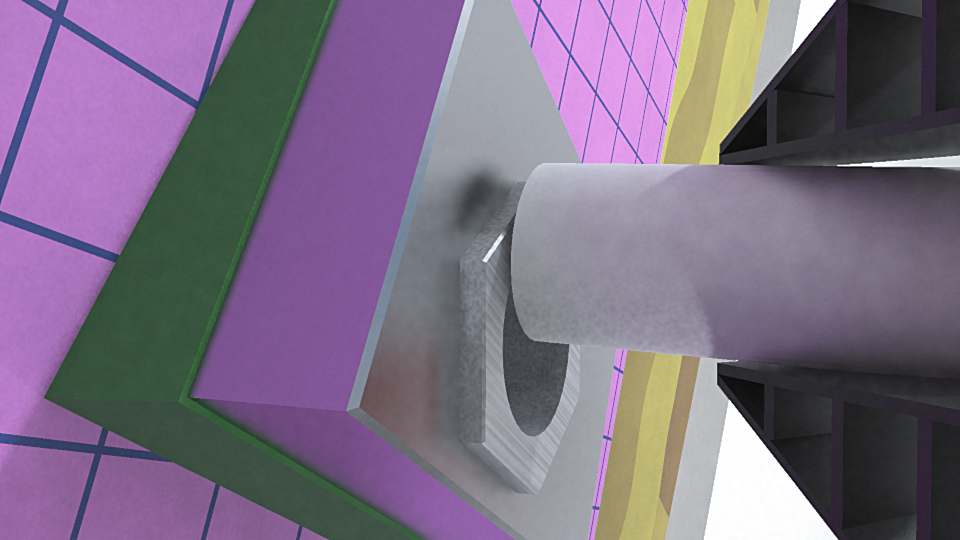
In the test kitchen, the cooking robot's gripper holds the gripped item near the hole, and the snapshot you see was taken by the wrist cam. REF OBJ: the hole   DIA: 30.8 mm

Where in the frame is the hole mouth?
(539, 338)

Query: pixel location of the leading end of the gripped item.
(544, 252)

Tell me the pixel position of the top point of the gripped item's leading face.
(550, 163)

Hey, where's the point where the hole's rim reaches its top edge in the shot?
(541, 242)

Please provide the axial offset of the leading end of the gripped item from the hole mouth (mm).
0.8

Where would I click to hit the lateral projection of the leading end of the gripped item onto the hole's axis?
(544, 339)

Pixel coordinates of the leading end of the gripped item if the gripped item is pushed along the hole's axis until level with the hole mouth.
(539, 252)

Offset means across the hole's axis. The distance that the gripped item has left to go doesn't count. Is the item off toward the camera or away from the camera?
toward the camera

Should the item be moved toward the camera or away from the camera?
away from the camera

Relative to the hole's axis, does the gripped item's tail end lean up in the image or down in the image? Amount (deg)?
3° down

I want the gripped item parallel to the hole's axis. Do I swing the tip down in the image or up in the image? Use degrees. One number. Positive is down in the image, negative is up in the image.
3

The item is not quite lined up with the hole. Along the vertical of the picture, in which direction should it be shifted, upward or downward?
Downward

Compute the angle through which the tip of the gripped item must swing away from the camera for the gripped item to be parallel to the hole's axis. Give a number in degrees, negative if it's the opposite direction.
0

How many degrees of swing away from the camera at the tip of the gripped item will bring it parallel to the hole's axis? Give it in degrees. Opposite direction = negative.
0
